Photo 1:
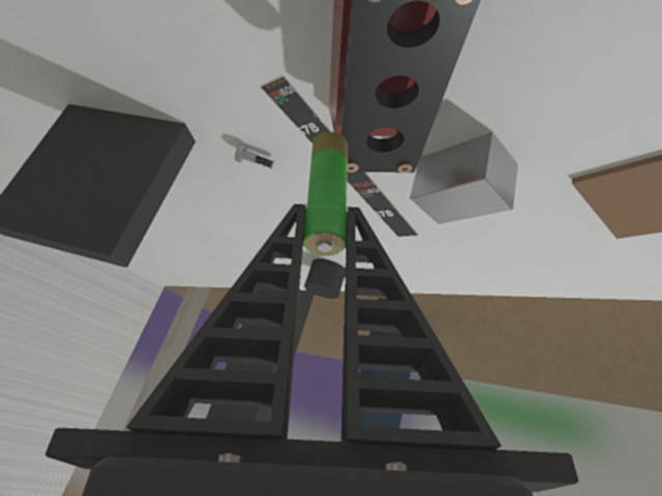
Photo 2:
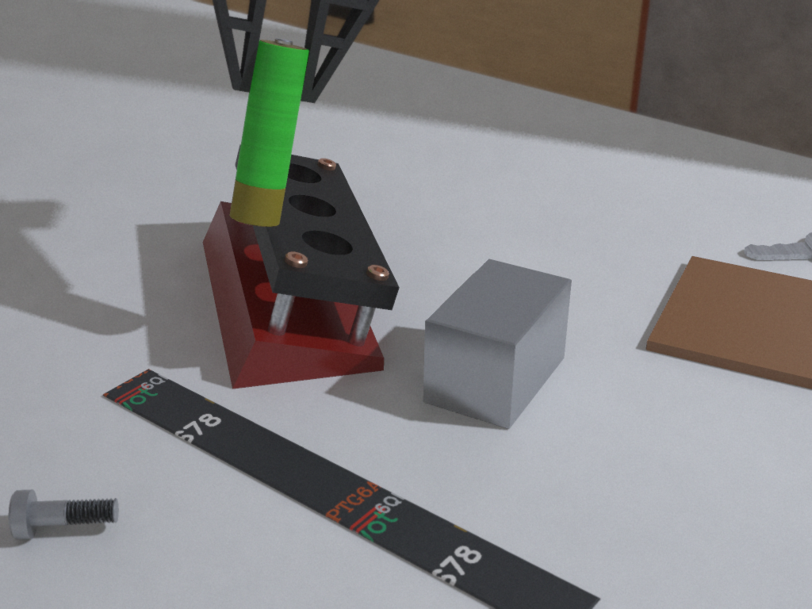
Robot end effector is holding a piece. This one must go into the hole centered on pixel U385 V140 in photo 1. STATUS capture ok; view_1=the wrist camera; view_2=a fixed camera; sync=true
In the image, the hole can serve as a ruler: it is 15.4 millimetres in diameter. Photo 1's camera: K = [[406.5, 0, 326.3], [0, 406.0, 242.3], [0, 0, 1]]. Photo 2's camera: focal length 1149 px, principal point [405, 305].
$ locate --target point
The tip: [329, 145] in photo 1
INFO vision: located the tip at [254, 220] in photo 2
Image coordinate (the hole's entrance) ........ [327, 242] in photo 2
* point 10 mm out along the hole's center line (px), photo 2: [336, 212]
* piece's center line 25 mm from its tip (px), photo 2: [268, 134]

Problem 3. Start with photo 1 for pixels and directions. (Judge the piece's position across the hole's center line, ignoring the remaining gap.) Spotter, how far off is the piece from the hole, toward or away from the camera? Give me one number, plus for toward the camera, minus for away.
+2.9 mm

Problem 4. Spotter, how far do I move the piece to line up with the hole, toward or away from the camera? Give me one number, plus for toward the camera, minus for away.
-2.9 mm
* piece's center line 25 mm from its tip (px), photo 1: [327, 190]
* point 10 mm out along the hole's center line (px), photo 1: [386, 160]

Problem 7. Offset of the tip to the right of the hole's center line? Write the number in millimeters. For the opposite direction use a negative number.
-22.5

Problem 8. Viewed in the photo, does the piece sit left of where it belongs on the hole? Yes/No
Yes
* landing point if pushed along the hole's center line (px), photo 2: [252, 229]

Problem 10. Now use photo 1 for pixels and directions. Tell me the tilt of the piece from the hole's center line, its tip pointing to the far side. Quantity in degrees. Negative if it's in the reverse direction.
12

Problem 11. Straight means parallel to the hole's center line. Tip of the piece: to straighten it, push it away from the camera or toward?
Toward
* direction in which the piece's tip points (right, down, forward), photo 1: [0.04, -0.81, 0.59]
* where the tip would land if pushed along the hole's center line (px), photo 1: [329, 139]

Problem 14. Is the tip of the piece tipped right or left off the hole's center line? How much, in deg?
1° right

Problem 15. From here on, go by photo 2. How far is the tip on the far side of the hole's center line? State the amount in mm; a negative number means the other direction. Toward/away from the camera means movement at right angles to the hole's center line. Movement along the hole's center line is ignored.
-5.8
